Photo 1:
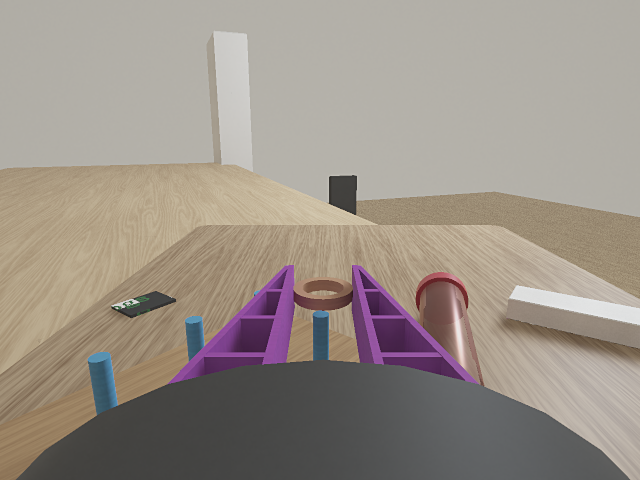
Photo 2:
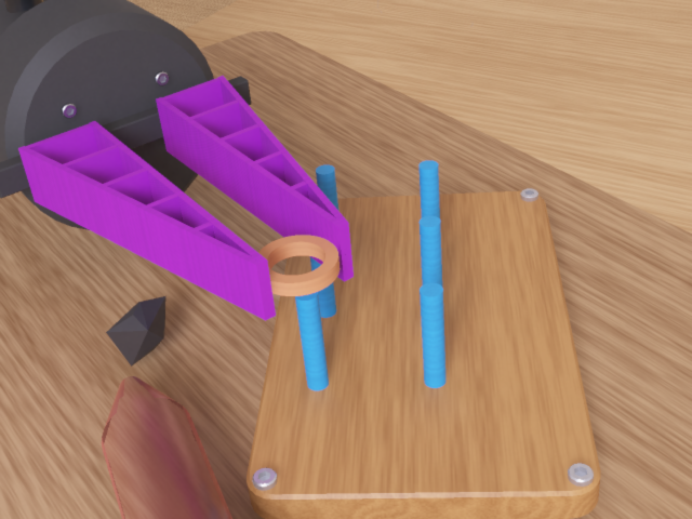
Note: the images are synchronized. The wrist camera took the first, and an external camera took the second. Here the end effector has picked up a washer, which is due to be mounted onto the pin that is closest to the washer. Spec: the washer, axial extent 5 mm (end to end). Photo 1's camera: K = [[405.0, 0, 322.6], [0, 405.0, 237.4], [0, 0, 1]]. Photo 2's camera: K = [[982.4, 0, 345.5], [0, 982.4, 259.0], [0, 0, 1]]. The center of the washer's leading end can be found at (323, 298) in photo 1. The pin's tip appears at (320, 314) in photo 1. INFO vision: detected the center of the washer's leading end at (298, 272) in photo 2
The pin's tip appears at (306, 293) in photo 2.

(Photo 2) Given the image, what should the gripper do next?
It's lined up and straight, so push it straight on.
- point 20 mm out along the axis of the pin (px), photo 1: (320, 264)
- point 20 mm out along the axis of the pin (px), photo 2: (298, 232)
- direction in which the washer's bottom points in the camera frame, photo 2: [0.08, 0.82, 0.57]
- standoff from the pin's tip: 7.0 mm
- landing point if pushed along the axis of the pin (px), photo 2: (301, 292)
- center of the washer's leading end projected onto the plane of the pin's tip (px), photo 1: (323, 315)
